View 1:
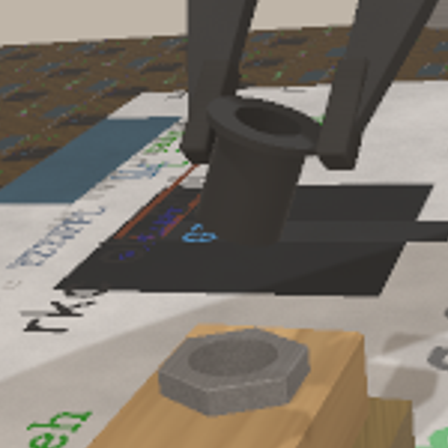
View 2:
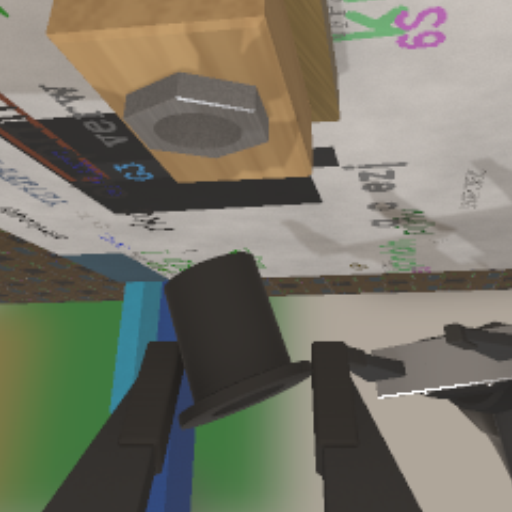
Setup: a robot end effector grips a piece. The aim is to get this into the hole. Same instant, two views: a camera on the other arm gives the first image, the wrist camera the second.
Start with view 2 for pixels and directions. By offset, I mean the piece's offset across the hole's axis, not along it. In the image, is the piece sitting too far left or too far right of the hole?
Right
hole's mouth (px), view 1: x=232, y=356
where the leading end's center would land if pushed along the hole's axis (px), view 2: x=218, y=131

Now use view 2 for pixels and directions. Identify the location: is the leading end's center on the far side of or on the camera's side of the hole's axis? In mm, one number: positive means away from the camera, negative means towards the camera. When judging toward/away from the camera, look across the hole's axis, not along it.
-1.1
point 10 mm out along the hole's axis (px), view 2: x=195, y=172
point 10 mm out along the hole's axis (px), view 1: x=228, y=316
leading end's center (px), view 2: x=209, y=273

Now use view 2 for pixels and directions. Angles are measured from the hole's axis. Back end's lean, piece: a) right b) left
a

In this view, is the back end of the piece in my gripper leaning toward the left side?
No
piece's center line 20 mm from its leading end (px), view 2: x=240, y=373

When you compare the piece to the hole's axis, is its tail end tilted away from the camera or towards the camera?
towards

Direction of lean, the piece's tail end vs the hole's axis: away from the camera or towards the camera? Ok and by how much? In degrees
towards, 6°
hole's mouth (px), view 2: x=198, y=132
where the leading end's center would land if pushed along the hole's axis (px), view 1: x=252, y=358
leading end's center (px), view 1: x=238, y=224
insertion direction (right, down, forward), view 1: [0.12, 0.95, 0.30]

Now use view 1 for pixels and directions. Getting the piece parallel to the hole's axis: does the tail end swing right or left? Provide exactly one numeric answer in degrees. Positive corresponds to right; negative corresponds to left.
-20

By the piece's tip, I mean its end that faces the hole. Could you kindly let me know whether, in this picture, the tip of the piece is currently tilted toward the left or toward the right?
The tip is tilted toward the left.
